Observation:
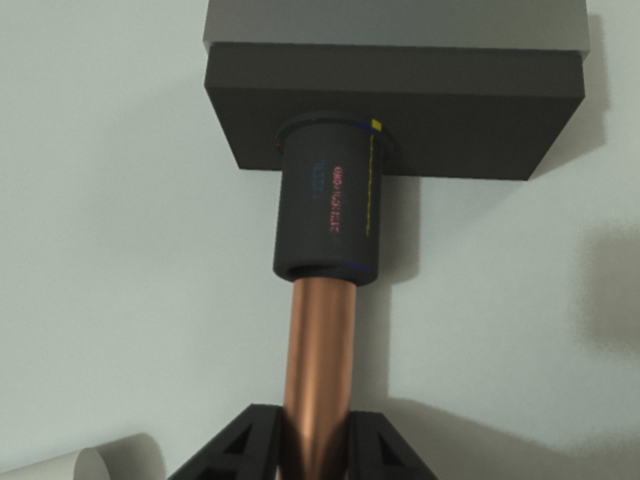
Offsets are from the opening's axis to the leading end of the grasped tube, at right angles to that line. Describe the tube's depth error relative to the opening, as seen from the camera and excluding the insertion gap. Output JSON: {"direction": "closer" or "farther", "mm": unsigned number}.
{"direction": "farther", "mm": 2.8}
